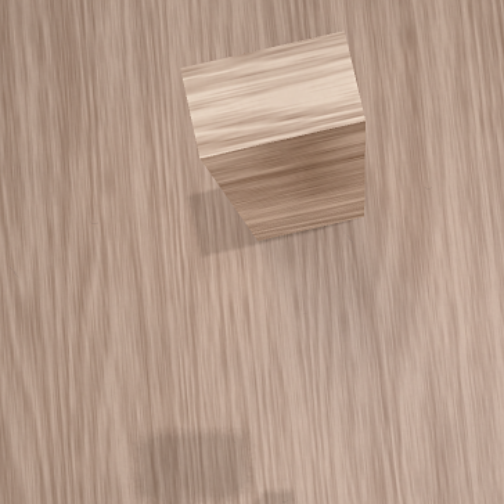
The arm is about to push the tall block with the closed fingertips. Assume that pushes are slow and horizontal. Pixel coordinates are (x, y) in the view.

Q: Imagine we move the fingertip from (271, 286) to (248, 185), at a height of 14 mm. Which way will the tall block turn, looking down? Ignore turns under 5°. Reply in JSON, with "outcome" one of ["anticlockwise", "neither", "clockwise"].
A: {"outcome": "clockwise"}
